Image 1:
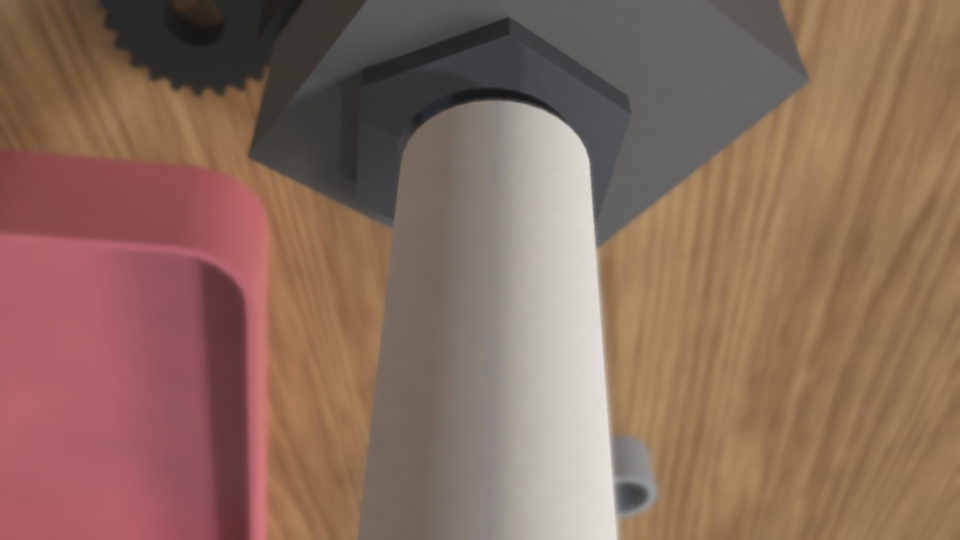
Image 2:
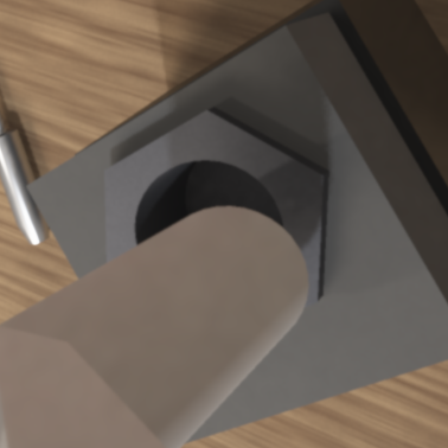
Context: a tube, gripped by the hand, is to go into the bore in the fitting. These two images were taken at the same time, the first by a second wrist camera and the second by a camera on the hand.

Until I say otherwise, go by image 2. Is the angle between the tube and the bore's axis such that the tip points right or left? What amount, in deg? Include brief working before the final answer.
Tip at [228, 279]
30 mm back along its center line: [160, 333]
If it were straight, that would be at [161, 340]
The difference has a component of 1.8 px left
At about 7.14 px/mm, that's 1.8 / 7.14 = 0.3 mm
Its tail end leans asin(0.3 / 30) = 1° that way, so its tip points right
Answer: right, 1°

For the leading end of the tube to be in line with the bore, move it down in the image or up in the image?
up

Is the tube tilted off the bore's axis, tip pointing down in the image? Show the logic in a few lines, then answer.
Tip at [228, 279]
30 mm back along its center line: [160, 333]
If it were straight, that would be at [161, 340]
The difference has a component of 6.6 px up in the image
At about 6.51 px/mm, that's 6.6 / 6.51 = 1.0 mm
Its tail end leans asin(1.0 / 30) = 2° that way, so its tip points down in the image
Answer: yes

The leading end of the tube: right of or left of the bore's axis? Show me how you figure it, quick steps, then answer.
Tip at [228, 279], bore at [205, 233]
Gap along the axis ≈ 12.6 mm
Pushed straight in, it lands at [251, 259]
Its miss has a component of 48.9 px right
Scale that way ≈ 5.84 px/mm
Offset = 48.9 / 5.84 = 8.4 mm
Answer: right
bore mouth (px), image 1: [487, 159]
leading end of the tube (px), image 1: [495, 174]
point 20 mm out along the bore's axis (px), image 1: [488, 261]
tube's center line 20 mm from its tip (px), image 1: [492, 294]
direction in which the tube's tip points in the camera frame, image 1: [0.03, -0.76, 0.64]
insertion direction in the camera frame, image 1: [-0.01, -0.75, 0.66]
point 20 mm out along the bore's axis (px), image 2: [164, 263]
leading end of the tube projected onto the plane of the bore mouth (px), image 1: [493, 112]
